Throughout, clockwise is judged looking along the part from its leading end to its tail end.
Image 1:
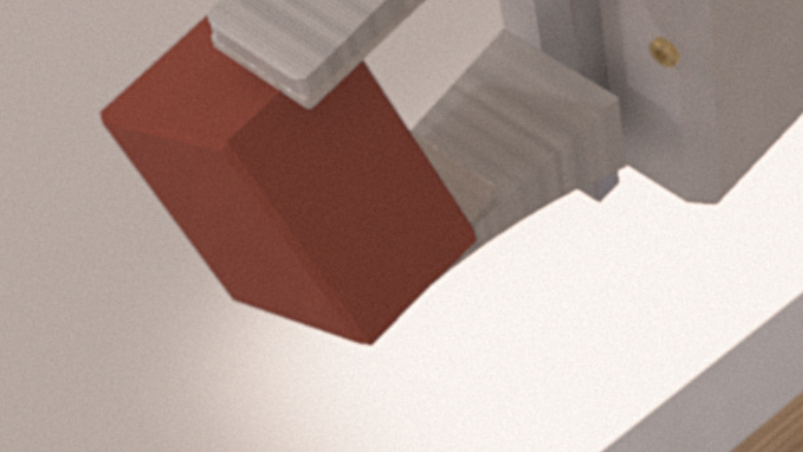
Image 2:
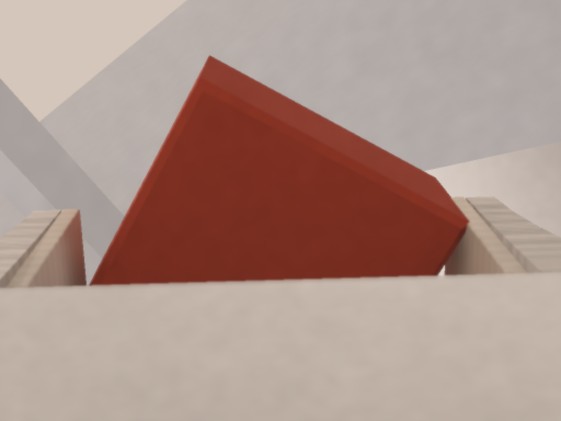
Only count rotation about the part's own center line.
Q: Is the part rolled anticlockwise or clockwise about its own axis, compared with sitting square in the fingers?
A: Anticlockwise
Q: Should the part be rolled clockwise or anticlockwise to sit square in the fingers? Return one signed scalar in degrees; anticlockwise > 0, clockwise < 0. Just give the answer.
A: -30
